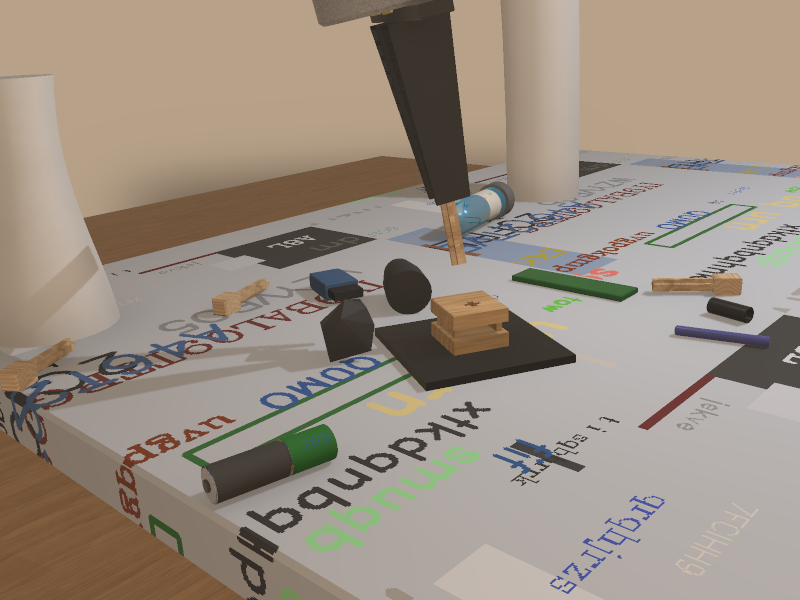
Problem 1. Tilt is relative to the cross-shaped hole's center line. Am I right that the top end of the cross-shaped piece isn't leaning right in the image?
Yes
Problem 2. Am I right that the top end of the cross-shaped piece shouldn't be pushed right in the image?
No
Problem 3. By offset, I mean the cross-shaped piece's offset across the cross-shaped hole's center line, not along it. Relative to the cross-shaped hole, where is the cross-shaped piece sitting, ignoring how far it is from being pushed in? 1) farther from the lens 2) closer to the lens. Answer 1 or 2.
1
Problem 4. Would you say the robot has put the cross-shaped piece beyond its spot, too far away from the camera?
Yes
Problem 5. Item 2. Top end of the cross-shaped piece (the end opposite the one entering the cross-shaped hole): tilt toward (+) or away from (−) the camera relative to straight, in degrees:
-14°
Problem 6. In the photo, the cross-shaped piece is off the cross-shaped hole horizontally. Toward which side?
The left side
